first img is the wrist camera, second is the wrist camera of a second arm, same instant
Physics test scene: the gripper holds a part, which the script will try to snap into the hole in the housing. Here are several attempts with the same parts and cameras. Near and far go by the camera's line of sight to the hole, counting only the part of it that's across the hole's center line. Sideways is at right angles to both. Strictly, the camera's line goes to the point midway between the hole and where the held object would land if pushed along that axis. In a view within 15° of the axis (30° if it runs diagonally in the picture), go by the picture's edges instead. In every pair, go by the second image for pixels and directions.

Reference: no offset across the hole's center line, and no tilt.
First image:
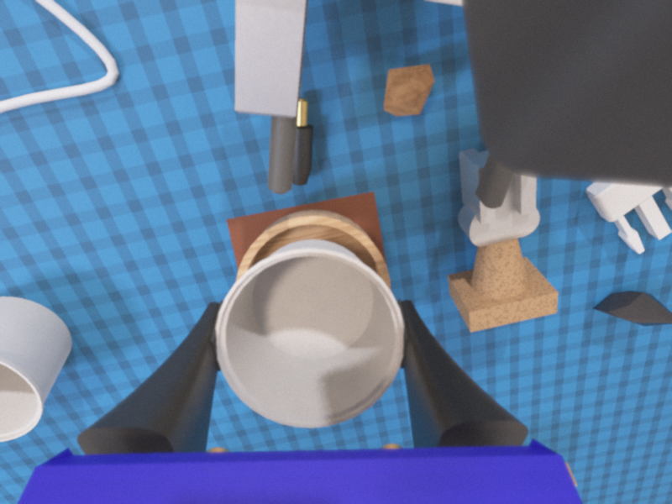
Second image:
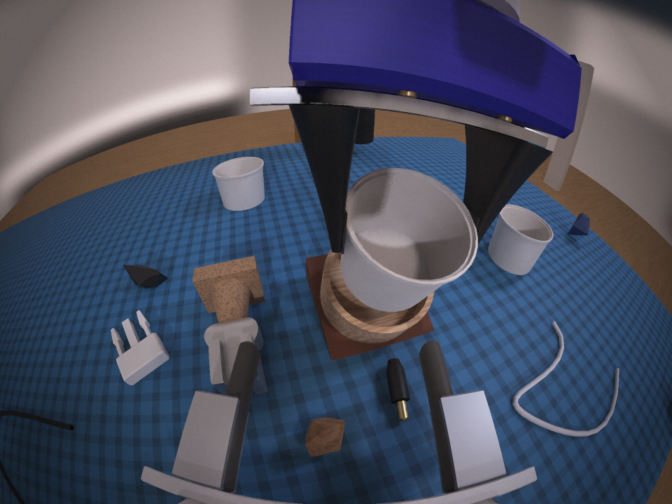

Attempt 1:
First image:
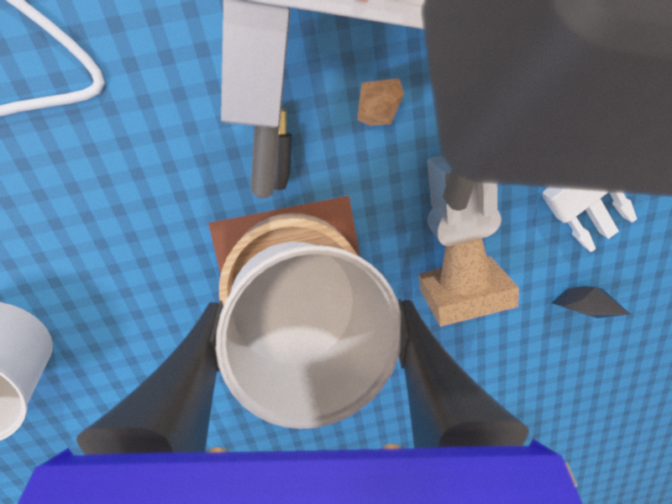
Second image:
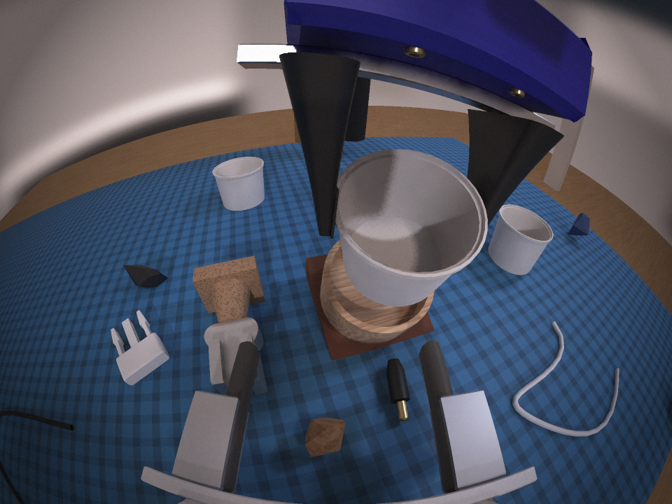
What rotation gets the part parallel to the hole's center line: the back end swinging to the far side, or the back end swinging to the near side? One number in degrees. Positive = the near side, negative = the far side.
-6
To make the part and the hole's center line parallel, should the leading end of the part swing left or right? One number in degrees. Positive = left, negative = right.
6
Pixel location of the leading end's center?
(394, 257)
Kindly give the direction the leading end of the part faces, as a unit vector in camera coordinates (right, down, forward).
[0.04, 0.48, 0.88]
